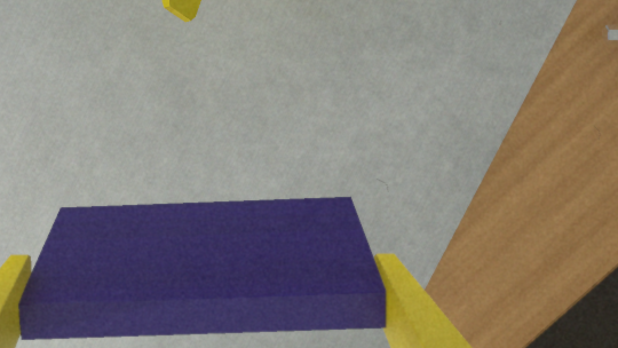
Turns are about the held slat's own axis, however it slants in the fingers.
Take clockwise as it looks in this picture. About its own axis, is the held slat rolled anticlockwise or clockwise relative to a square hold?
Anticlockwise
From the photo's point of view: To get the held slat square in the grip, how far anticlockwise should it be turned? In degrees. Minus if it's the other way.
-2.6
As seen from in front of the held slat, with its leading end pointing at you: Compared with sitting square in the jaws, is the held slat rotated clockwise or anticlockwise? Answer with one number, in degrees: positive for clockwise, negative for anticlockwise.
2.6
